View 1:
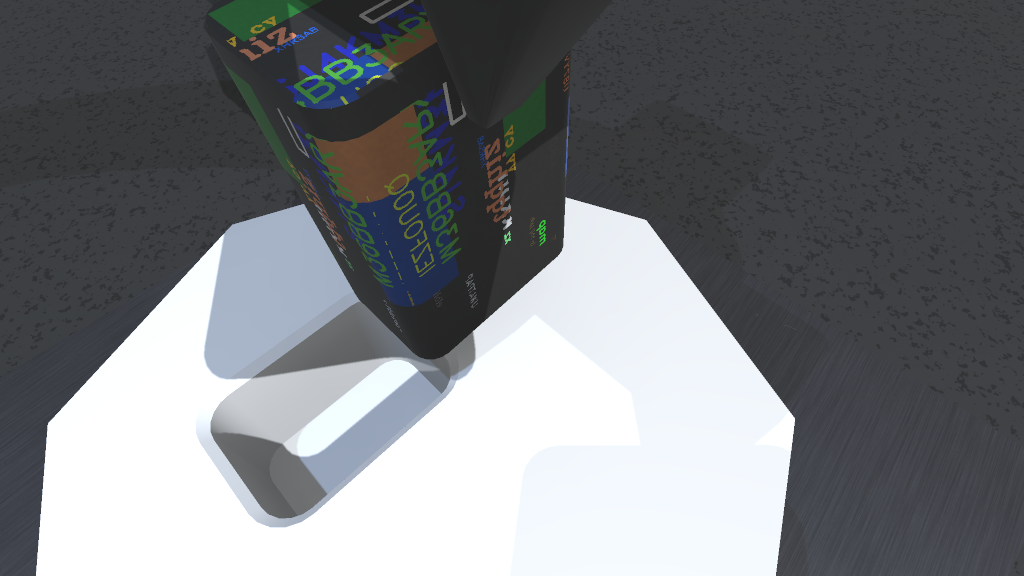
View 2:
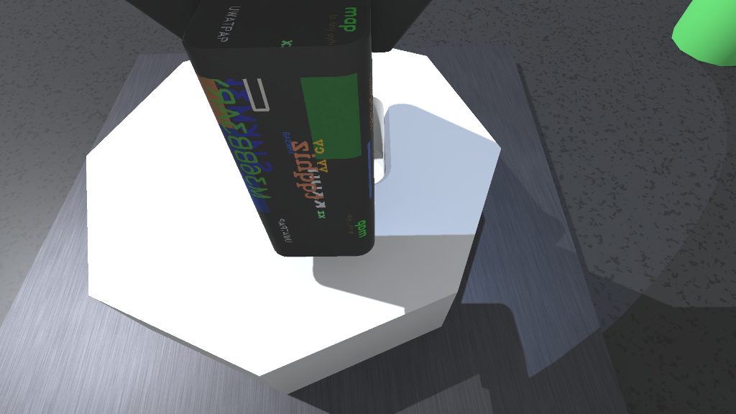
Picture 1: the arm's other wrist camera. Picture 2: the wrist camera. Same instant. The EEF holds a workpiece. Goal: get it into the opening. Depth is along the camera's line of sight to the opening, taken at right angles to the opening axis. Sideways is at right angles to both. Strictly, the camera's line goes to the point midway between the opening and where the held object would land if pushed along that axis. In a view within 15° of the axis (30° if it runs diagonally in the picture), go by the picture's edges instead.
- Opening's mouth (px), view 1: (331, 391)
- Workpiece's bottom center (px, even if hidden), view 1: (460, 265)
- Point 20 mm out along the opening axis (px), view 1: (299, 346)
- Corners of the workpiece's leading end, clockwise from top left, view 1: (349, 287), (484, 183), (569, 244), (430, 367)
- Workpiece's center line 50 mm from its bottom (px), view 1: (413, 65)
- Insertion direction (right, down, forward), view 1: [0.02, 0.56, 0.83]
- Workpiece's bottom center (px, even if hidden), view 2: (327, 196)
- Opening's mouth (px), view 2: (341, 133)
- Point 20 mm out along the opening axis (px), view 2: (336, 92)
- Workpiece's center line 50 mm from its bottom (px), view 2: (299, 44)
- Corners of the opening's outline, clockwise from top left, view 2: (303, 93), (383, 91), (386, 181), (291, 183)
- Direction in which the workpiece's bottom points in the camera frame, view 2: [0.03, 0.58, 0.81]
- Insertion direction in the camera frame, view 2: [0.03, 0.54, 0.84]
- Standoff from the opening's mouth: 11.5 mm
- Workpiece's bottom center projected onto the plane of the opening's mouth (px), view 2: (331, 216)
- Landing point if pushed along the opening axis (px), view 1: (465, 294)
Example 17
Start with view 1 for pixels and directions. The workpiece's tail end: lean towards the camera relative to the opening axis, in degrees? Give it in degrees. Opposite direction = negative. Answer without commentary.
1
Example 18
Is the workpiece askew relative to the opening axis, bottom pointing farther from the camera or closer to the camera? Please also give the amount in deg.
Farther, 1°
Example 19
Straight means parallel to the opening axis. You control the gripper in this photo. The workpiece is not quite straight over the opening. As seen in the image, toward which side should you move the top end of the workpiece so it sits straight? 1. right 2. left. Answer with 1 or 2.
1
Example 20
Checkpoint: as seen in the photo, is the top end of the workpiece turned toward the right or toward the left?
left
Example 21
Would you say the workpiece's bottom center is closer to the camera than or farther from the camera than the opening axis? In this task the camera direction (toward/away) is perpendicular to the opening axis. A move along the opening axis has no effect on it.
Farther
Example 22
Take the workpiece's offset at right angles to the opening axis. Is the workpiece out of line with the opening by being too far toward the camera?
No
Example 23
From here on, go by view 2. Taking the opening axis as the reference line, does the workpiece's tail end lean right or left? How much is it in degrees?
Right, 1°
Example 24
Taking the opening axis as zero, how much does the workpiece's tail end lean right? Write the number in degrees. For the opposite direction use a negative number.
1
